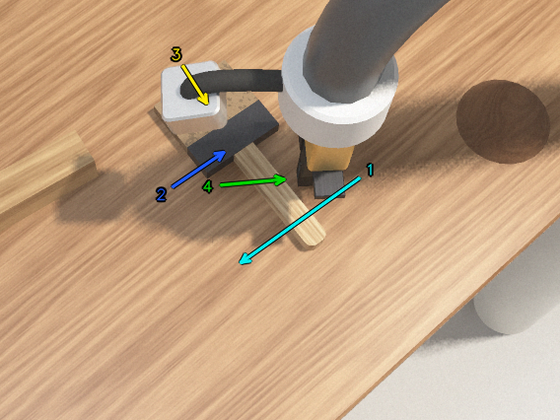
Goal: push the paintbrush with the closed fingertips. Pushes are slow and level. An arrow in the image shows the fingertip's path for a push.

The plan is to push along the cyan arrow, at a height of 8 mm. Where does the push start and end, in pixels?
From [359, 178] to [241, 262]

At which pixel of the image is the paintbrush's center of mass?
[235, 142]

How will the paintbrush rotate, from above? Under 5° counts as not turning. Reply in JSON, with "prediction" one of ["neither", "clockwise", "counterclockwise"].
{"prediction": "clockwise"}
